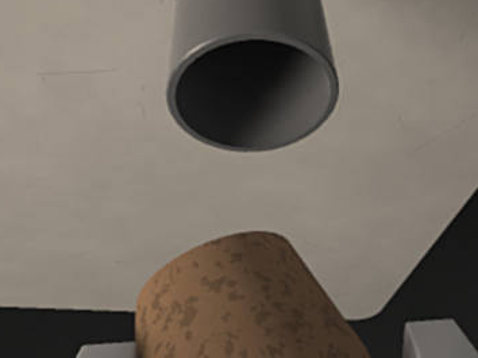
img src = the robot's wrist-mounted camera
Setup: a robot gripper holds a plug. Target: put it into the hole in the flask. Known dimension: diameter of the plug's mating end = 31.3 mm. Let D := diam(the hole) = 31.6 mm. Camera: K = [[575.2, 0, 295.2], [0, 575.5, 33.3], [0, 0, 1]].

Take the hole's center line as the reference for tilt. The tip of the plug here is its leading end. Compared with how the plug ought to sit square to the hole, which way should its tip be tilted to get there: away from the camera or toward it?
Away from the camera
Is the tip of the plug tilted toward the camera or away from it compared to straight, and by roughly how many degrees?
Toward the camera, 1.6°
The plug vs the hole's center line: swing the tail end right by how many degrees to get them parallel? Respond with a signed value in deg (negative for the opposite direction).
-17.4
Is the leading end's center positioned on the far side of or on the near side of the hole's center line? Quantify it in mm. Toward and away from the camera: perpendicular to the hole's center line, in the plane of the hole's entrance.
near side, 1.2 mm
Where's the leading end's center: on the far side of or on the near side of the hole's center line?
near side
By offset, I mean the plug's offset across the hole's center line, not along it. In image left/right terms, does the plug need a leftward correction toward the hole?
No
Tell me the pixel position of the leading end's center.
(218, 280)
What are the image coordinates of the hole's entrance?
(253, 98)
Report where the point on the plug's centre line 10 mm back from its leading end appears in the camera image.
(239, 347)
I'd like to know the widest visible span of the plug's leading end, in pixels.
168 px
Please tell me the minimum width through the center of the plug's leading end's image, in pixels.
72 px
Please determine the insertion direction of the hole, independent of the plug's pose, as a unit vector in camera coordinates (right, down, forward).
[-0.09, -0.64, 0.76]
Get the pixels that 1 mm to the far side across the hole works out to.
3.4
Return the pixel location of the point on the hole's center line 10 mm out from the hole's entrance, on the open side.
(255, 136)
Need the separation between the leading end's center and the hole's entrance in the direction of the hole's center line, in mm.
38.5 mm
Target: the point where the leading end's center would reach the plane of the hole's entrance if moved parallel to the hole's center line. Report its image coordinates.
(220, 95)
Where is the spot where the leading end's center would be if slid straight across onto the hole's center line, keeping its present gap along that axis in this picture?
(263, 281)
